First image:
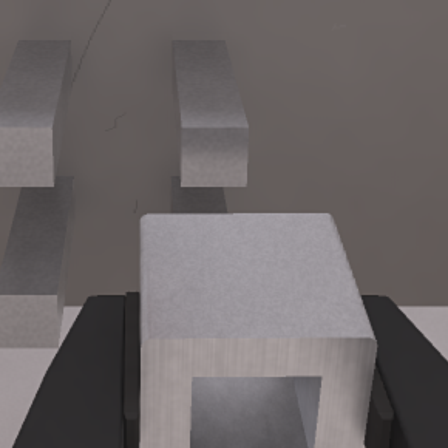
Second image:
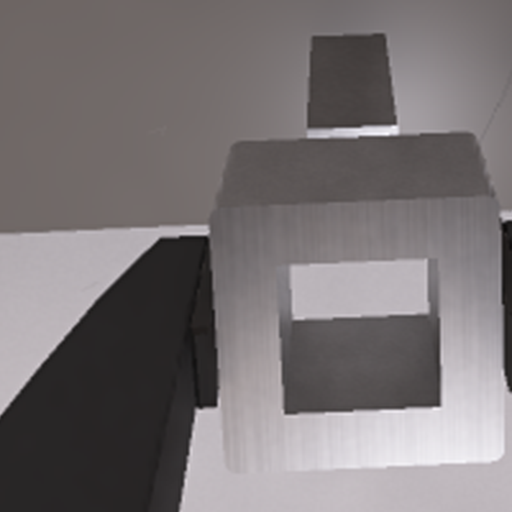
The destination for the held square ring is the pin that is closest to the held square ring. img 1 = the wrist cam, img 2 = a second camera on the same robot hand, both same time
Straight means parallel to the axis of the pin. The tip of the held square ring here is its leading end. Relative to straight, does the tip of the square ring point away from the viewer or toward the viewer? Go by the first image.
toward
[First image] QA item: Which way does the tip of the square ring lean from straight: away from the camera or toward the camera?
The tip leans 6° toward the camera.
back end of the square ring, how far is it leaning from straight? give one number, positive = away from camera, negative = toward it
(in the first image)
+6°
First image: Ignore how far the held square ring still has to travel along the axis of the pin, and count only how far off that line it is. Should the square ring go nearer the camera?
Yes
